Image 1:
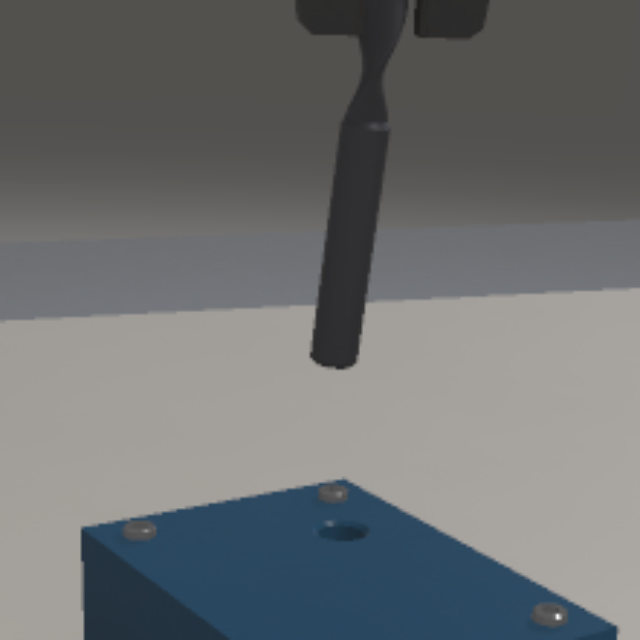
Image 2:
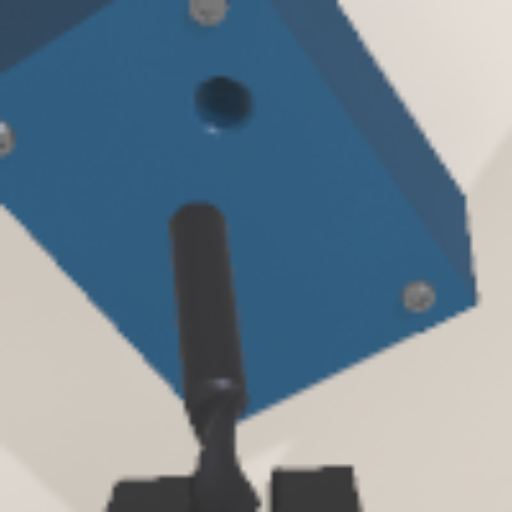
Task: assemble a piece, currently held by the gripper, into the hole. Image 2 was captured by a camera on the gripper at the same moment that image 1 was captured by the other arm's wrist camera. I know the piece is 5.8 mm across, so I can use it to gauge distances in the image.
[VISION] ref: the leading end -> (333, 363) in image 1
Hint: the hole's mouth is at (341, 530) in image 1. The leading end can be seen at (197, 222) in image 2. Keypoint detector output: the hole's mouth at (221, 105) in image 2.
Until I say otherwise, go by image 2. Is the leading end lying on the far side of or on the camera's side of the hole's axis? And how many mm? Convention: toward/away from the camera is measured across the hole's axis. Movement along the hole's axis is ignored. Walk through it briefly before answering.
Image 2: leading end at (197, 222), hole at (221, 105)
Image 1: leading end at (333, 363), hole at (341, 530)
Let g be the gap along the axis, d the offset away from image 2's camera, and s the offset to the right in image 2
s ≈ -1.9 mm
In image 2 it looks 11.5 mm out along the axis: 0.52 g + 0.86 d + 0.01 s = 11.5
In image 1 it looks 20.1 mm out along the axis: 0.93 g - 0.36 d - 0.02 s = 20.1
Solving: g = 21.7 mm, d = 0.3 mm
Answer: Far side, 0.3 mm

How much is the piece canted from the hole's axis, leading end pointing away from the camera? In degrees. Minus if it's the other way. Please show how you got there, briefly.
Leading end at (197, 222)
30 mm back along its center line: (217, 417)
If it were straight, that would be at (185, 419)
The difference has a component of 2.7 px towards the camera
At about 8.36 px/mm, that's 2.7 / 8.36 = 0.3 mm
Its rear end leans asin(0.3 / 30) = 1° that way, so its leading end points away from the camera
Answer: 1

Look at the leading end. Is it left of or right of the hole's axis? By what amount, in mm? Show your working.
Leading end at (197, 222), hole at (221, 105)
Gap along the axis ≈ 21.7 mm
Pushed straight in, it lands at (204, 107)
Its miss has a component of 16.8 px left
Scale that way ≈ 9.04 px/mm
Offset = 16.8 / 9.04 = 1.9 mm
Answer: Left, 1.9 mm

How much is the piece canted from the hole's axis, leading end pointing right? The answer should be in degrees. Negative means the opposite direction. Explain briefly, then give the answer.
Leading end at (197, 222)
30 mm back along its center line: (217, 417)
If it were straight, that would be at (185, 419)
The difference has a component of 31.8 px right
At about 11.15 px/mm, that's 31.8 / 11.15 = 2.9 mm
Its rear end leans asin(2.9 / 30) = 6° that way, so its leading end points left
Answer: -6
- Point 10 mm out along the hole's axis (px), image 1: (344, 455)
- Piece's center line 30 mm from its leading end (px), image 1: (368, 106)
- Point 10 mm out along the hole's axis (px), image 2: (218, 156)
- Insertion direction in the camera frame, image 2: [-0.01, -0.76, 0.65]
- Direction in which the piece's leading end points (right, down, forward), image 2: [-0.10, -0.75, 0.65]
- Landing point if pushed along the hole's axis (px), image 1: (326, 530)
